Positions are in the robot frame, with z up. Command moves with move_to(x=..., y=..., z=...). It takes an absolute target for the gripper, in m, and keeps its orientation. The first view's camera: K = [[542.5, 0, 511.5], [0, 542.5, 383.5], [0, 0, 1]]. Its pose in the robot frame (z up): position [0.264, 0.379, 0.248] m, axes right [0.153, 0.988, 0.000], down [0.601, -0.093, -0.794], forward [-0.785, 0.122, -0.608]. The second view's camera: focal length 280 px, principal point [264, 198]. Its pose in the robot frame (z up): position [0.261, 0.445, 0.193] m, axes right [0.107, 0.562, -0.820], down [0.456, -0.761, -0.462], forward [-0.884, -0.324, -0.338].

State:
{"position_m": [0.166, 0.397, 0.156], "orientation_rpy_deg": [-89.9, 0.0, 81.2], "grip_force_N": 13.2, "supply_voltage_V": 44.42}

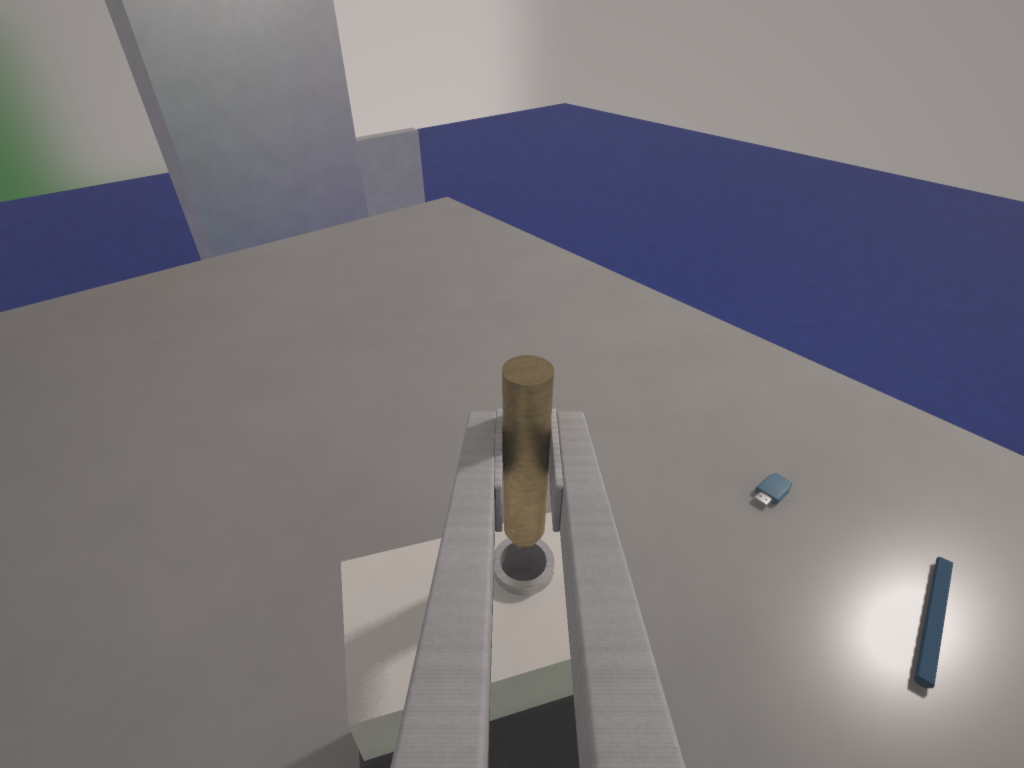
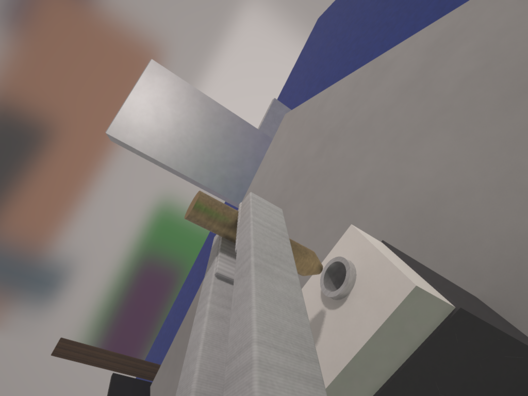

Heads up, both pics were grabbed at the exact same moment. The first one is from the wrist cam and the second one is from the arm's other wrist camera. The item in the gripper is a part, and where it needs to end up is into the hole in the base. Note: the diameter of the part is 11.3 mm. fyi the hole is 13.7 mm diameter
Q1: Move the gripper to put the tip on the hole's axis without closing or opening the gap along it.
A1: move_to(x=0.166, y=0.397, z=0.156)
